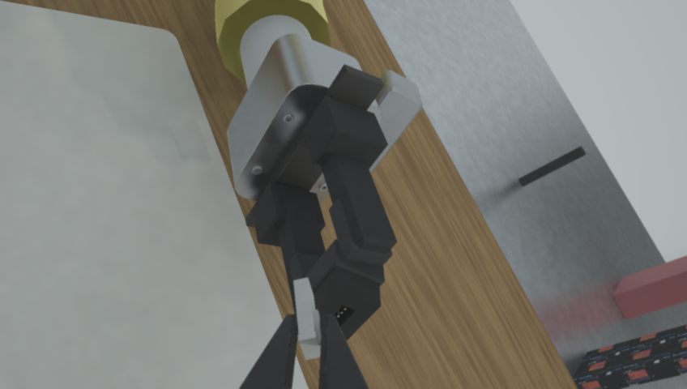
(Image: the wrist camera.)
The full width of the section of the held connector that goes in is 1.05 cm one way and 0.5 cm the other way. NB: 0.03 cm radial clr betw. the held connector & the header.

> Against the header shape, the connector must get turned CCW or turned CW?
CW
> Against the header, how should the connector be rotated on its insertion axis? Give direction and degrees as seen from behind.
Clockwise 38.9°
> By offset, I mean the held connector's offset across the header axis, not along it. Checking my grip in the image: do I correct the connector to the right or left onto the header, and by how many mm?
Right, 14.0 mm
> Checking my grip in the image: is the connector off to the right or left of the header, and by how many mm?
Left, 14.0 mm
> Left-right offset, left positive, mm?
14.0 mm
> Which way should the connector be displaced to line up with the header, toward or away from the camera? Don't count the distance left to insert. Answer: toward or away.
away
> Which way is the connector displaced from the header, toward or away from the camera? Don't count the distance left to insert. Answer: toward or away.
toward
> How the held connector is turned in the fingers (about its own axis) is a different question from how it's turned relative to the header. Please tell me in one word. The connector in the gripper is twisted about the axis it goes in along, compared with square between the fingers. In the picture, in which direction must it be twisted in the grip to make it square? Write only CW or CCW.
CW
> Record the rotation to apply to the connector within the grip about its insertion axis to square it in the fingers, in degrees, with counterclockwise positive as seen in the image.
-7.9°
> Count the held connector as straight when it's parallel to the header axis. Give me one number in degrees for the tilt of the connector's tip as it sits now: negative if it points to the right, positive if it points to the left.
+8.7°
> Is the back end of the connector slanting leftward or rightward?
It slants rightward.
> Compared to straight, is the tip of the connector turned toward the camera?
Yes
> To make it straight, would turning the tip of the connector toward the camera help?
No
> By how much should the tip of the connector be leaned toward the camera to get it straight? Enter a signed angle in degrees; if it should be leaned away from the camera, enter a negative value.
-4.0°
